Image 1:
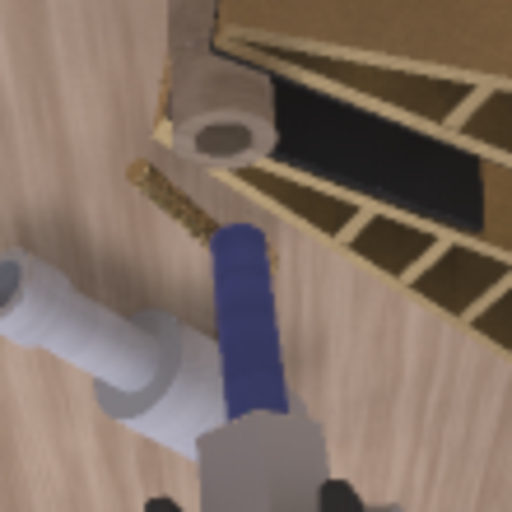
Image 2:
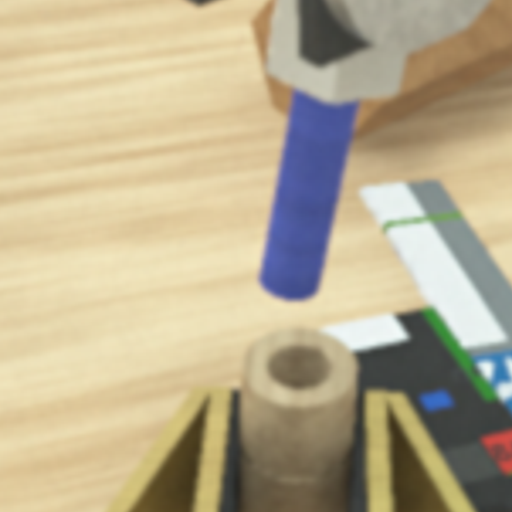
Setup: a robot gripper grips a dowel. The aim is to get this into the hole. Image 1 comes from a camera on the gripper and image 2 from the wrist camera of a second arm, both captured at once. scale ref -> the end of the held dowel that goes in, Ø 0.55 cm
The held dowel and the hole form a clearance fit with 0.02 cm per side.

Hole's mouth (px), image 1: (224, 140)
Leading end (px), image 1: (237, 241)
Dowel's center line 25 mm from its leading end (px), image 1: (265, 479)
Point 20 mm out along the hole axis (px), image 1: (236, 319)
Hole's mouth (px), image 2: (299, 365)
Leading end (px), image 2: (289, 281)
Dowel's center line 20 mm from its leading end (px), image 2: (328, 86)
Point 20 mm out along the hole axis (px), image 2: (306, 187)
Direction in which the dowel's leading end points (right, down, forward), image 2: [-0.18, 0.86, 0.48]
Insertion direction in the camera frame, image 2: [-0.05, 0.86, 0.51]
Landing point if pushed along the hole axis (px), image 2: (286, 375)
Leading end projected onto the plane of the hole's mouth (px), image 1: (231, 149)
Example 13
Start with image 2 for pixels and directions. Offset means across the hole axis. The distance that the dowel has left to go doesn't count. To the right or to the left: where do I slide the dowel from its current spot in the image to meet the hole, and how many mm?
To the right, 1.2 mm
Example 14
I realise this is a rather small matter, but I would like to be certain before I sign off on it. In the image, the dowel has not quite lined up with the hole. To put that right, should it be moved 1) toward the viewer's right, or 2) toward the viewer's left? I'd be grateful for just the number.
1
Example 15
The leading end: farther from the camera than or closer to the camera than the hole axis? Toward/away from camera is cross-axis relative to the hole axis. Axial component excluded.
Closer
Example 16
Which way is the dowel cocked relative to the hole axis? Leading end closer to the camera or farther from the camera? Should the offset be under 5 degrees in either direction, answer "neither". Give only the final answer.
neither
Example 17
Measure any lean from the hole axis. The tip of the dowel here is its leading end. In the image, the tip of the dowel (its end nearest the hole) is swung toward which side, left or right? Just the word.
left
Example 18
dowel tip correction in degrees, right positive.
7.4
